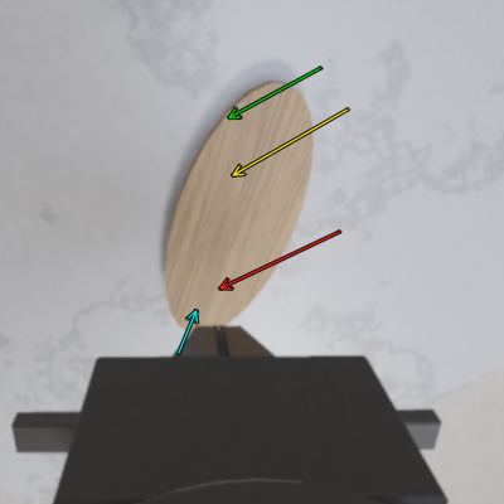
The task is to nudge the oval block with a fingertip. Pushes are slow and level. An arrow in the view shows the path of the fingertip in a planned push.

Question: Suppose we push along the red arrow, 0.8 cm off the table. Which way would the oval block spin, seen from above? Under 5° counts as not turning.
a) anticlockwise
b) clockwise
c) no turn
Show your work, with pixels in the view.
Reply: The push goes from (339, 231) to (220, 288).
In the view, it goes mostly left.
The center of mass is at (234, 219).
The push's line passes below the center of mass.
Pushing left, below the center of mass, turns it clockwise.
Answer: b
